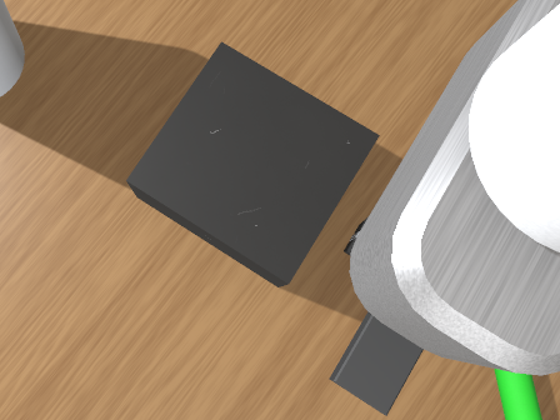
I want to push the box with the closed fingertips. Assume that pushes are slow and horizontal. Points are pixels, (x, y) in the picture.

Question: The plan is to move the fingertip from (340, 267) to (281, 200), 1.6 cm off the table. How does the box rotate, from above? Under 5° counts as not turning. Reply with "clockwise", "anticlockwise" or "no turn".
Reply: no turn
